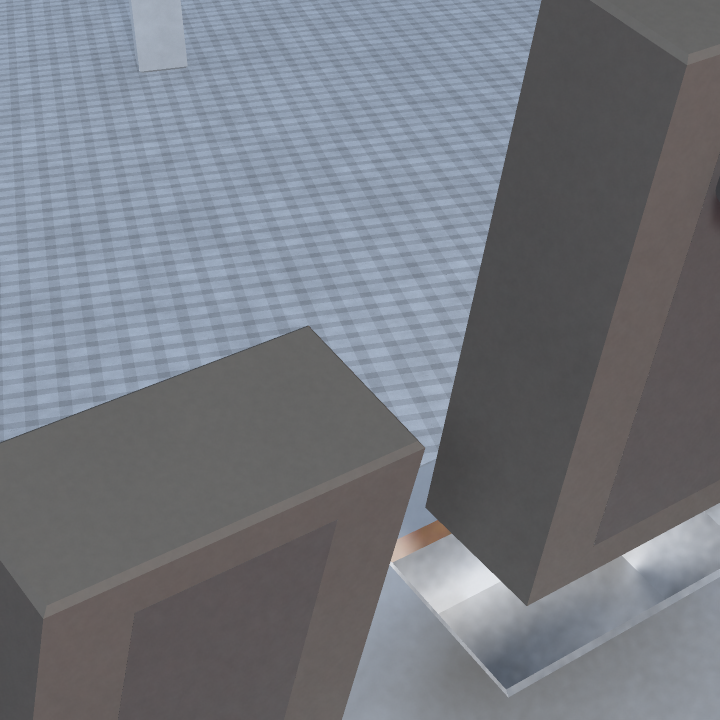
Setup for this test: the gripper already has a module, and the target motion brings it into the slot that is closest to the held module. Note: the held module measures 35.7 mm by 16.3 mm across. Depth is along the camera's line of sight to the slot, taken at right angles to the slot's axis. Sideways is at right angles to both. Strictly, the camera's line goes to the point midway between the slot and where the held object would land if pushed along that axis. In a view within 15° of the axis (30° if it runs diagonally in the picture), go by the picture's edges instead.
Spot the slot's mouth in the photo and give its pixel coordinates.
[578, 548]
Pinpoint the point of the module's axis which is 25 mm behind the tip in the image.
[649, 322]
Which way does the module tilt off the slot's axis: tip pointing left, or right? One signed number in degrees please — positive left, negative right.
-3.7
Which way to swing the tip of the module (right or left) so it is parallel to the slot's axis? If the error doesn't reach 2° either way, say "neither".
Left
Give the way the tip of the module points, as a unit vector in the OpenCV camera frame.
[-0.14, 0.76, 0.64]
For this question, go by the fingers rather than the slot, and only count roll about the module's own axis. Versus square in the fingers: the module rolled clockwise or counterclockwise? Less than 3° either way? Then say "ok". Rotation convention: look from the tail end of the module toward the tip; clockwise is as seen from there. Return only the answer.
ok
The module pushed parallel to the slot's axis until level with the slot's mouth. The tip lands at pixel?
[568, 560]
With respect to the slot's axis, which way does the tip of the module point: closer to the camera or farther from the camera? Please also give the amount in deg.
2.1° closer
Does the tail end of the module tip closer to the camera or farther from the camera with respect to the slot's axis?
Farther
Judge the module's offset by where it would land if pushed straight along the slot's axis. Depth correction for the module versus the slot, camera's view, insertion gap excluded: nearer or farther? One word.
farther
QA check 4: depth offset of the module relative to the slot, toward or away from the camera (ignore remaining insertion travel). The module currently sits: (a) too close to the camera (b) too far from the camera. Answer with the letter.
a
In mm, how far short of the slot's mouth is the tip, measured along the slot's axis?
10.6 mm
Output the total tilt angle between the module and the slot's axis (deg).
4.2
